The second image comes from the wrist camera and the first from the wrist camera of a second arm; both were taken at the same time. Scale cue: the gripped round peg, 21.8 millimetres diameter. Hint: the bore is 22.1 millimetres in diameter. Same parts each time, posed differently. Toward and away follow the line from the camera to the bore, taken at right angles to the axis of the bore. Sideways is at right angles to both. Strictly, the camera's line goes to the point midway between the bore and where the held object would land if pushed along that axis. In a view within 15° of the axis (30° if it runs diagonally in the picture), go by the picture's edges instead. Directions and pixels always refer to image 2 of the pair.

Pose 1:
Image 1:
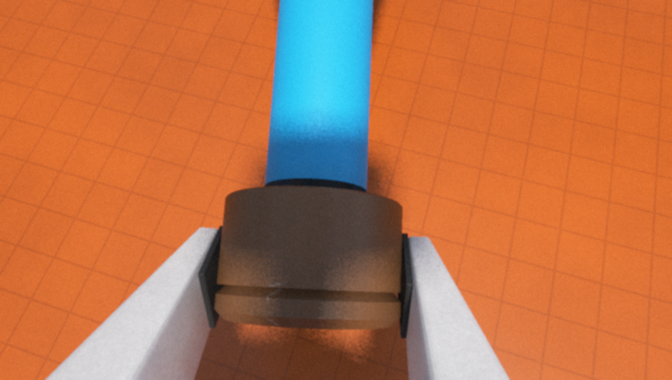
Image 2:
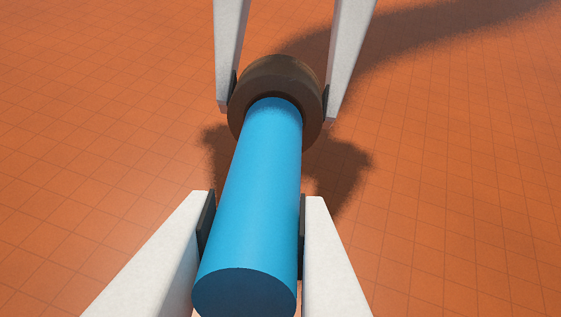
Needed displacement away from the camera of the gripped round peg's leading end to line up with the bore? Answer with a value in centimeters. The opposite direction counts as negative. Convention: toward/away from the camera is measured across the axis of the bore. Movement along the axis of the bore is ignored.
0.0
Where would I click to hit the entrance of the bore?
[274, 119]
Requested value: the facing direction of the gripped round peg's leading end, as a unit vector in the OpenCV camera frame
[0.07, -0.54, 0.84]

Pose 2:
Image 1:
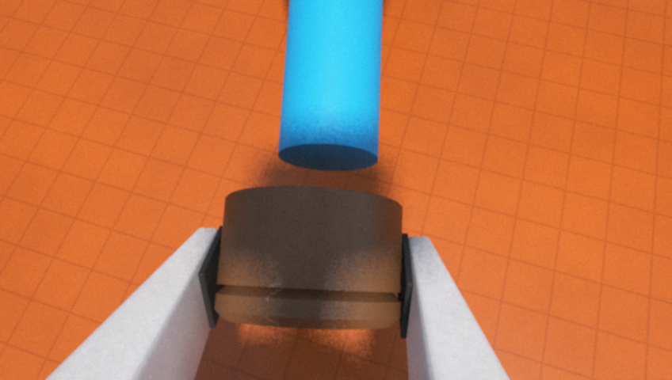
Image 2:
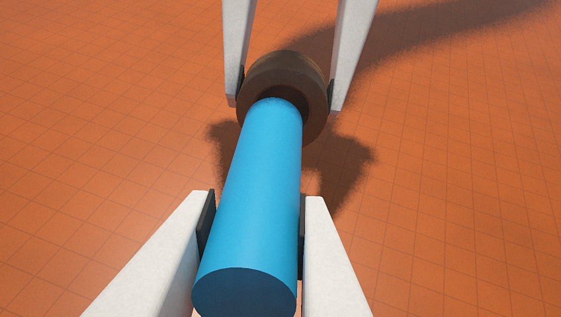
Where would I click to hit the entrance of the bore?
[281, 112]
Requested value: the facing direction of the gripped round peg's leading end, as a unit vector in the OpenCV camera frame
[0.07, -0.54, 0.84]

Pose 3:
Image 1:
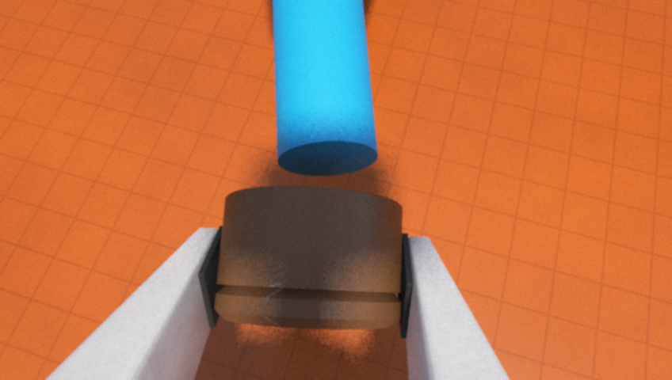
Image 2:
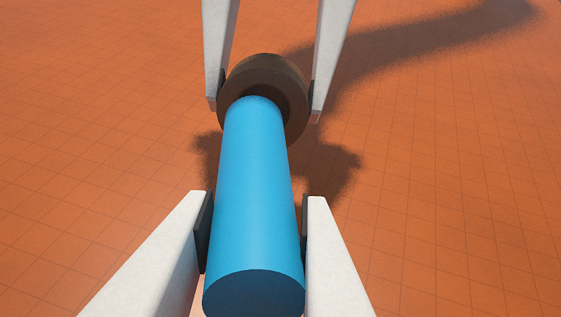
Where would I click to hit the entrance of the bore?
[262, 112]
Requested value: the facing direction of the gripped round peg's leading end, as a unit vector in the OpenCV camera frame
[-0.06, -0.55, 0.83]

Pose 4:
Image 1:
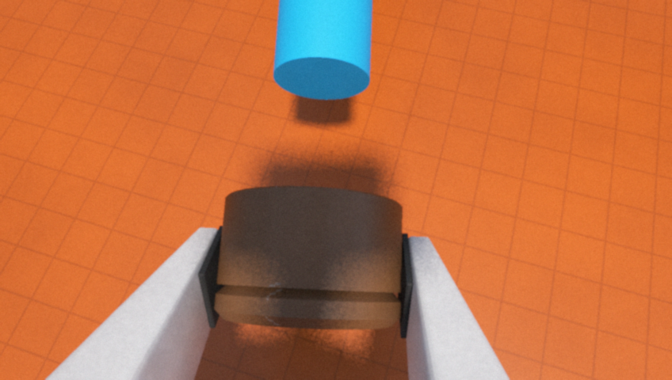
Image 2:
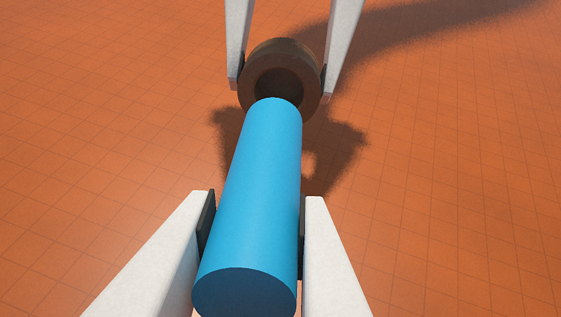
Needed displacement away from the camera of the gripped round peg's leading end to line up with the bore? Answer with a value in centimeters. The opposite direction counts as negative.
0.0
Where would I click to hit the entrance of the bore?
[278, 93]
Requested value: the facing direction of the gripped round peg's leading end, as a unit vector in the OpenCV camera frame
[0.07, -0.54, 0.84]

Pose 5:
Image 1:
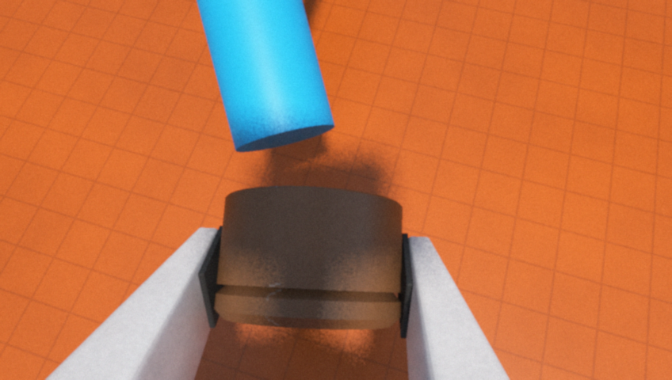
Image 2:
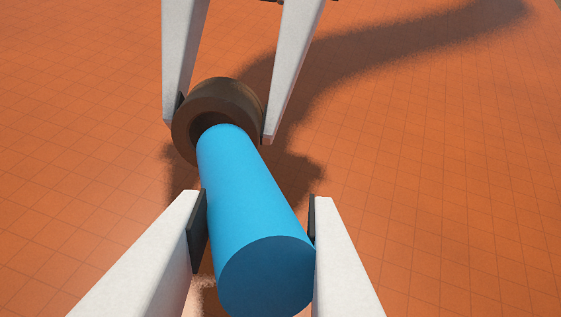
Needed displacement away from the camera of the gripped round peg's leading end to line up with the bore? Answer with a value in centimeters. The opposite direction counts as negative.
+0.4
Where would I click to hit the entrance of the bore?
[214, 137]
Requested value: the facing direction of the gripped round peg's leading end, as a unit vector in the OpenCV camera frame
[-0.25, -0.35, 0.90]
